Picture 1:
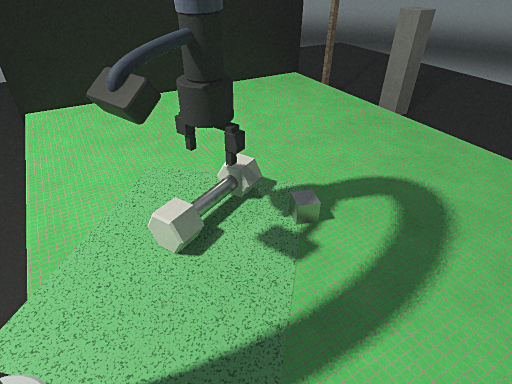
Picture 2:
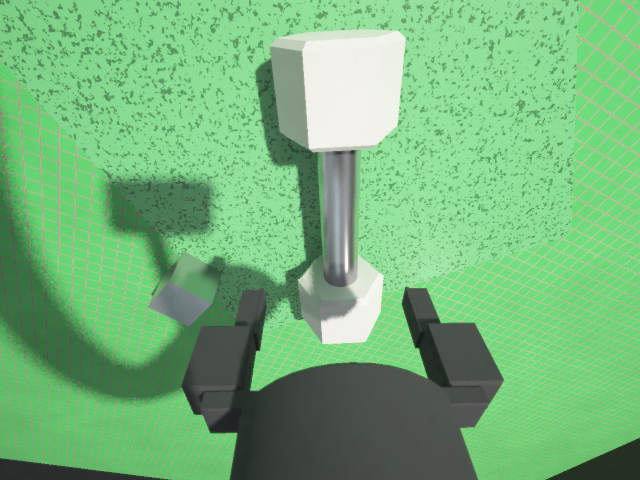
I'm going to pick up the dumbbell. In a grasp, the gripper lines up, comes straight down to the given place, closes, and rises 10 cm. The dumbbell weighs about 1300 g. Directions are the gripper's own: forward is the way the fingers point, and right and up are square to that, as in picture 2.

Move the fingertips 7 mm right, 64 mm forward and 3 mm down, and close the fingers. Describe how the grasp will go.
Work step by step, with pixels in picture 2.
Open fingertips: [289, 221] and [389, 220]
Their height above the table: 34 mm
Way in: clear.
The fingers overlap it by 5 mm from their tips.
They meet a corner or a slope.
That's too steep for friction to hold.
Answer: It slips out of the fingers as they lift.

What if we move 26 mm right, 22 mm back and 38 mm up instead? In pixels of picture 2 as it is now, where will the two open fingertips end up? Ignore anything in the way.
[330, 261] and [519, 259]

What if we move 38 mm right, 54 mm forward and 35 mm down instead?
[339, 272] and [433, 271]
